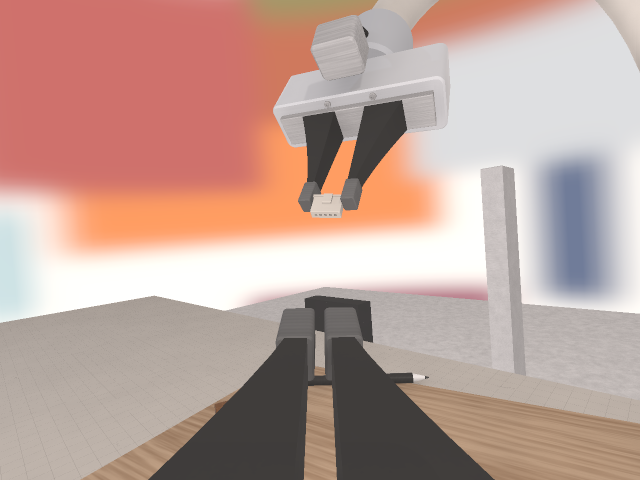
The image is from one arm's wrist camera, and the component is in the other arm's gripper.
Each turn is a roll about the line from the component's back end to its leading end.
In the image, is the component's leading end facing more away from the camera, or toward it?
Toward
